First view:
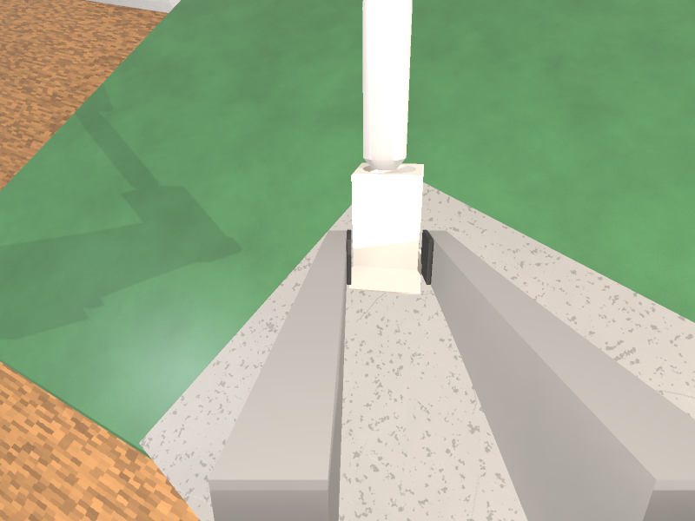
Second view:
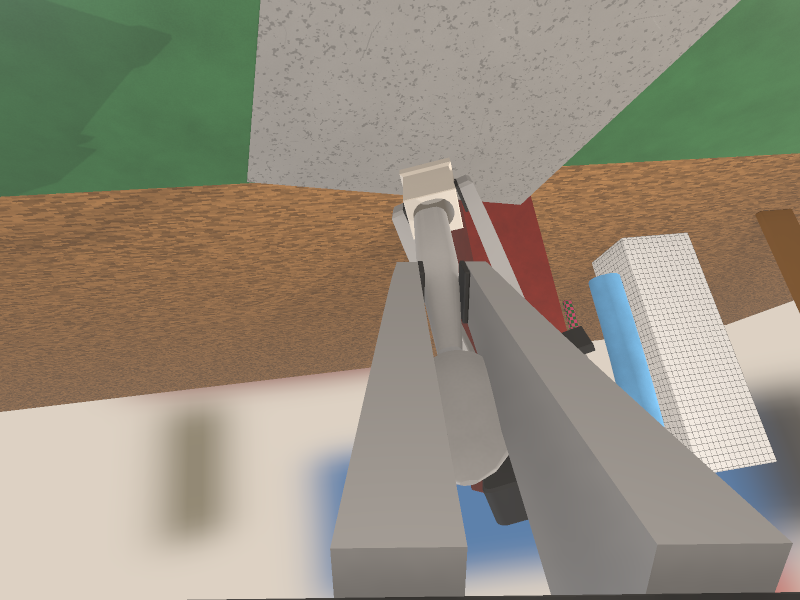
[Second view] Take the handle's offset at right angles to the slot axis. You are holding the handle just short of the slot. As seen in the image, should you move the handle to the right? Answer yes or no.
Yes
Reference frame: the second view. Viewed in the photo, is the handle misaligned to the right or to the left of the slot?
Left
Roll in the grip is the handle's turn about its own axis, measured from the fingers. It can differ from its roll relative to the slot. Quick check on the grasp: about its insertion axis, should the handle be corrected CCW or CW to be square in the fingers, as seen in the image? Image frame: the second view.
CW
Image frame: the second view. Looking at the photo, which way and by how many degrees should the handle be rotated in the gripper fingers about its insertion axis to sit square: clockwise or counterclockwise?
clockwise, 14°
